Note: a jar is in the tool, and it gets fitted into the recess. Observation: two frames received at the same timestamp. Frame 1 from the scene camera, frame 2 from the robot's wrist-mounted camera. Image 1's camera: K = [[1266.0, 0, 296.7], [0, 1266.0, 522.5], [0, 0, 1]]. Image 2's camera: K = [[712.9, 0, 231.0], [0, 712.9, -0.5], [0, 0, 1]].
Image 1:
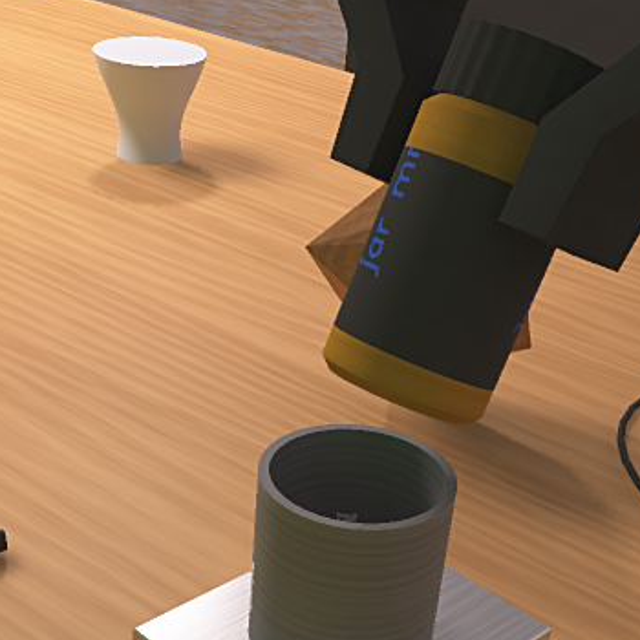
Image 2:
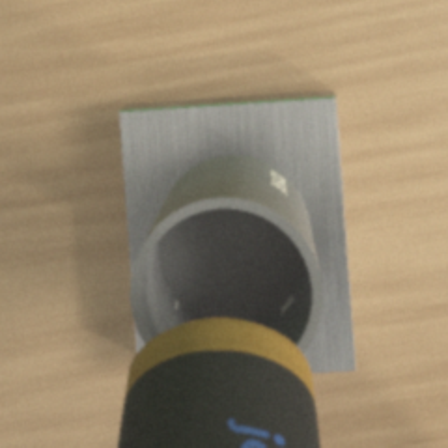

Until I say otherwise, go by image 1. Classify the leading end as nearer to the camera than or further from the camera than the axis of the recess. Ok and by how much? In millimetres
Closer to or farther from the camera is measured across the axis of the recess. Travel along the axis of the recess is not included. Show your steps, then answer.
Image 1: leading end at (397, 395), recess at (357, 473)
Image 2: leading end at (220, 373), recess at (226, 294)
Let g be the gap along the axis, d the offset away from image 1's camera, and s the offset to the right in image 1
s ≈ 5.4 mm
In image 1 it looks 14.8 mm out along the axis: 0.85 g + 0.52 d - 0.01 s = 14.8
In image 2 it looks 0.7 mm across the axis (right is positive): 0.78 d - 0.63 s = 0.7
Solving: g = 14.3 mm, d = 5.3 mm
So: Further, 5.3 mm

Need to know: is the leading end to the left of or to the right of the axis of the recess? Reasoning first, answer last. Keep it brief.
Leading end at (397, 395), recess at (357, 473)
Gap along the axis ≈ 14.1 mm
Pushed straight in, it lands at (388, 462)
Its miss has a component of 29.5 px to the right
Scale that way ≈ 5.43 px/mm
Offset = 29.5 / 5.43 = 5.4 mm
So: Right

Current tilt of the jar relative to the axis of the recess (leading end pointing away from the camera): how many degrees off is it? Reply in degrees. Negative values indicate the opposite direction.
-21

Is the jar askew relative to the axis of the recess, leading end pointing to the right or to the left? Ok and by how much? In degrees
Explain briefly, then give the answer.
Leading end at (397, 395)
50 mm back along its center line: (510, 124)
If it were straight, that would be at (433, 115)
The difference has a component of 82.6 px to the right
At about 6.11 px/mm, that's 82.6 / 6.11 = 13.5 mm
Its back end leans asin(13.5 / 50) = 16° that way, so its leading end points to the left
So: Left, 16°

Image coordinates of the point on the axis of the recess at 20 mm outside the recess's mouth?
(368, 376)

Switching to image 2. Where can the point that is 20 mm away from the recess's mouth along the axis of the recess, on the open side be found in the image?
(219, 345)

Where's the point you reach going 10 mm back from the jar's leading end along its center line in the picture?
(219, 431)

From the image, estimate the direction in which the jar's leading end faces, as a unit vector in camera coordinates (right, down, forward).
[0.00, -0.43, 0.90]

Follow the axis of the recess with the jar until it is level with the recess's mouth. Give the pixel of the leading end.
(224, 334)
